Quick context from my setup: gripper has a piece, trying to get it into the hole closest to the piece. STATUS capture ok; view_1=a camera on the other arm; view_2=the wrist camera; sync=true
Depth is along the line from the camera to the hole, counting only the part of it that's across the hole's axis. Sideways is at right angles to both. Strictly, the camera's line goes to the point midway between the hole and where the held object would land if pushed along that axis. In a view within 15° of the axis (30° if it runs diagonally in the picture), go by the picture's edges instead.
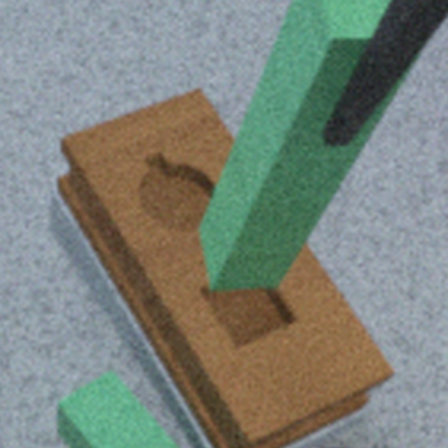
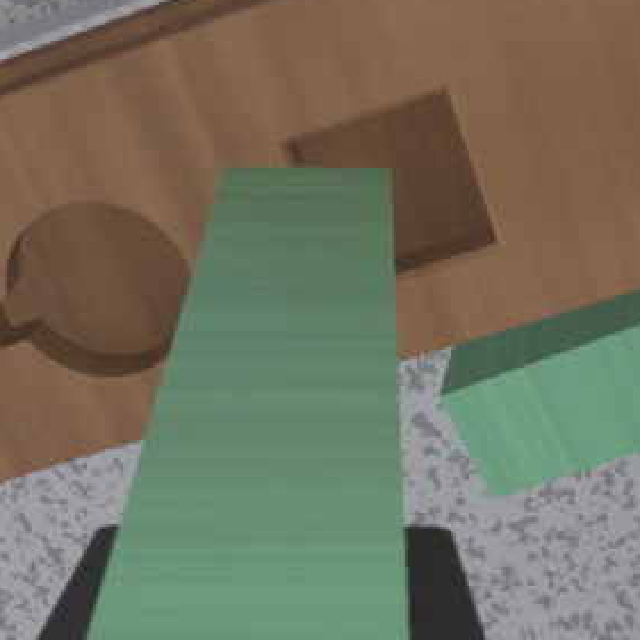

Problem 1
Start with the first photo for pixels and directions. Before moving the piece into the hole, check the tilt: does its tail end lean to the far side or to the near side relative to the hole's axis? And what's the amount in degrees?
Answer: 1 degree to the near side

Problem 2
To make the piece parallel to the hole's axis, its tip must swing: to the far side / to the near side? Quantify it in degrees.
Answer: 1 degree to the near side

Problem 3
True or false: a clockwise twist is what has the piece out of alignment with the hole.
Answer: True

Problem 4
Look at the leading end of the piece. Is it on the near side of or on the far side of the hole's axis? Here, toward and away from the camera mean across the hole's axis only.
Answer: Far side

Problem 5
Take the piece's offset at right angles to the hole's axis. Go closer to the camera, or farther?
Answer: Closer.

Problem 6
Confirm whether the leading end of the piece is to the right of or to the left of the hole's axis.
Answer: Left

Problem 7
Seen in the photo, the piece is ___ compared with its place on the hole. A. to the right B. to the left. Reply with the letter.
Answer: B

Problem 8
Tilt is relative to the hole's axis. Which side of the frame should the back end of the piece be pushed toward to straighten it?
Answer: Left

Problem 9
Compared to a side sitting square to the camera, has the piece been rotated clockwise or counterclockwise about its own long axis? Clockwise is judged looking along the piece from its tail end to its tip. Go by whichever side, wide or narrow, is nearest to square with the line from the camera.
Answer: Counterclockwise
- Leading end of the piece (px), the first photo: [238, 258]
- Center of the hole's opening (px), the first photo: [249, 304]
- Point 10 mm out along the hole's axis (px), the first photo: [257, 287]
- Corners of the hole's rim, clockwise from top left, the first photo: [200, 289], [260, 263], [297, 320], [237, 347]
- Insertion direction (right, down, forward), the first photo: [-0.12, 0.39, 0.91]
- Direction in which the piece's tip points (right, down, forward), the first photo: [-0.14, 0.36, 0.92]
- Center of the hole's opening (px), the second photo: [393, 195]
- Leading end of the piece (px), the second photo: [308, 246]
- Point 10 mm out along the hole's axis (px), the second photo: [391, 222]
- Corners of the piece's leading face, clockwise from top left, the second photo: [223, 167], [390, 167], [389, 322], [230, 321]
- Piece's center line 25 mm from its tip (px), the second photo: [299, 324]
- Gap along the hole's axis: 0.0098 m
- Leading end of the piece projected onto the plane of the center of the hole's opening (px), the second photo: [314, 219]
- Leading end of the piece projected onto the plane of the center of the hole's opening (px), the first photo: [231, 275]
